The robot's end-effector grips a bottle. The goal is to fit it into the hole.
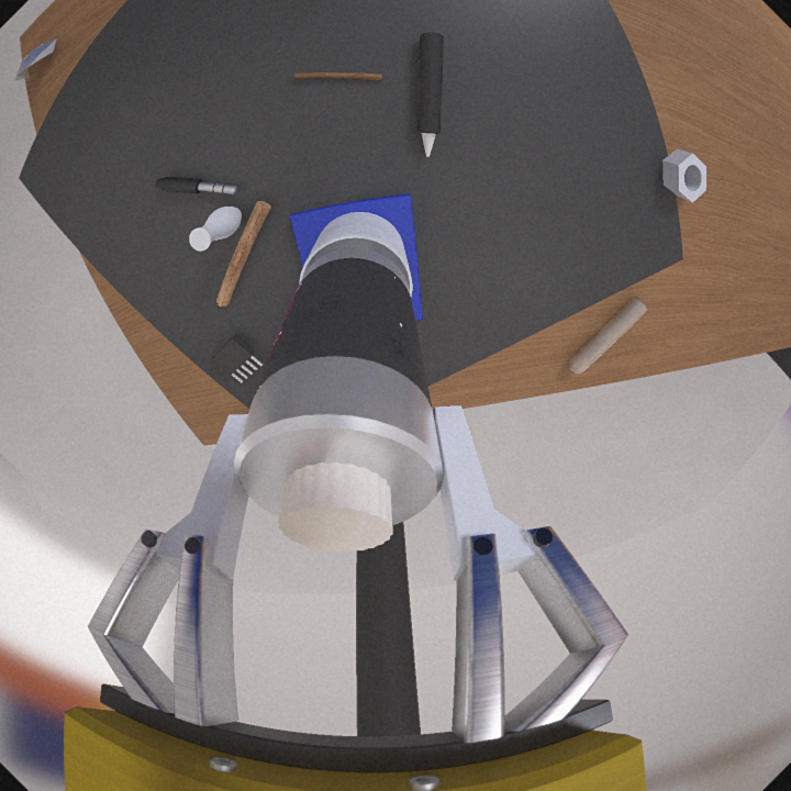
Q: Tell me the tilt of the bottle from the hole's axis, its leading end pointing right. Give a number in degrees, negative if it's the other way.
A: 0

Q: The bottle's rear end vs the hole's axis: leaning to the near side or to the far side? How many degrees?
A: 0°

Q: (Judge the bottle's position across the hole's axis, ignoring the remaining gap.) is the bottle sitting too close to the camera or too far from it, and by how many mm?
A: too close to the camera, 1.2 mm

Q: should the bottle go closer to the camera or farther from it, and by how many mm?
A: farther from the camera, 1.2 mm

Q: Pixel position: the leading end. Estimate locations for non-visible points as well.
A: (353, 299)

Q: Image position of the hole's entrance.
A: (355, 289)

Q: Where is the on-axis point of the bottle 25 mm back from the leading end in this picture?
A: (351, 323)

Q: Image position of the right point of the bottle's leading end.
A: (405, 304)

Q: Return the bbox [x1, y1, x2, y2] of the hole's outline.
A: [302, 238, 409, 334]

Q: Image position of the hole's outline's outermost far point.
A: (350, 334)

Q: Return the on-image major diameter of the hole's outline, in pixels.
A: 108 px

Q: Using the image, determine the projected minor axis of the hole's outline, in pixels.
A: 96 px

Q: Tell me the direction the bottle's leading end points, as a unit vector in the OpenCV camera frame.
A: [-0.05, -0.69, 0.73]

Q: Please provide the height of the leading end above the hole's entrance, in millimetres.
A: 14.2 mm

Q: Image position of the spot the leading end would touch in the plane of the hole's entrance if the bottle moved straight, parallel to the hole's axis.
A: (355, 287)
